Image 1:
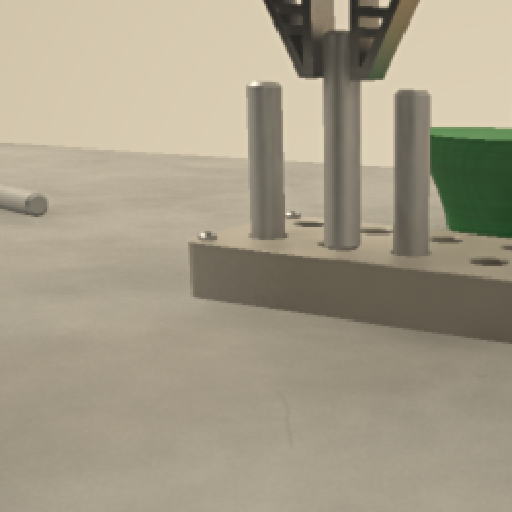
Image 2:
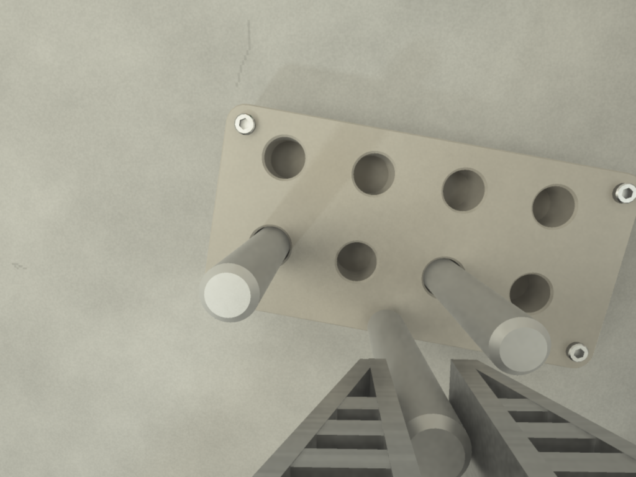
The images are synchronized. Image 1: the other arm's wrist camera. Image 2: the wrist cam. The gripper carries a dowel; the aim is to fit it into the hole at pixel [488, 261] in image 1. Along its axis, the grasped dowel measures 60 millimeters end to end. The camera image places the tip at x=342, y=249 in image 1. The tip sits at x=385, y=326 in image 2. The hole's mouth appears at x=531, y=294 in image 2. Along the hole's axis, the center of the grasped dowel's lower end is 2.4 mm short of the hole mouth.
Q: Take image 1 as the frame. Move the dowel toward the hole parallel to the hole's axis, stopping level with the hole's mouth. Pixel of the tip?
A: x=342, y=257
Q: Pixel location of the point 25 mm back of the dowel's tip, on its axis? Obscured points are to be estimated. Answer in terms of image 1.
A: x=342, y=160
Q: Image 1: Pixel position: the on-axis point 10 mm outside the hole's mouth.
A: x=489, y=227
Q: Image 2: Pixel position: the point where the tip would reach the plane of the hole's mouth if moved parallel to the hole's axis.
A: x=384, y=323
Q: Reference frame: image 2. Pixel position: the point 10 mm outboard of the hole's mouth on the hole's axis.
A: x=550, y=305
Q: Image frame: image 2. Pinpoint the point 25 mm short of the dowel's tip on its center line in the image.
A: x=397, y=359
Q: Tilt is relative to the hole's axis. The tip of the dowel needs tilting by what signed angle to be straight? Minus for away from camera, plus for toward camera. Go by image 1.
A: -5.1°
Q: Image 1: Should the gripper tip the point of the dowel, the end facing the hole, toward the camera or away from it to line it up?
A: Away from it
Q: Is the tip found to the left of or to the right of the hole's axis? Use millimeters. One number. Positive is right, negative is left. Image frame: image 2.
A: -41
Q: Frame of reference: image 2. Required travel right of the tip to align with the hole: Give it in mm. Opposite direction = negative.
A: 41
